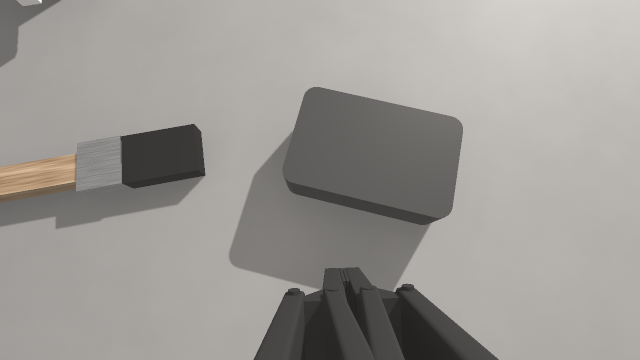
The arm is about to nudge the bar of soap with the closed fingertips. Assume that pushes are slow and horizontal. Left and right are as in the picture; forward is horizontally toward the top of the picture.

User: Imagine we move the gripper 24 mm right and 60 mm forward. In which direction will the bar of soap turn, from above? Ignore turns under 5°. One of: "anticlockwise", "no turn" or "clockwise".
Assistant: anticlockwise

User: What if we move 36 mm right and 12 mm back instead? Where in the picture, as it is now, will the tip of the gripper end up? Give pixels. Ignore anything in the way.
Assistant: [413, 316]

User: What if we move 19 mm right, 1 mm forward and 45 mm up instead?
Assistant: [400, 295]
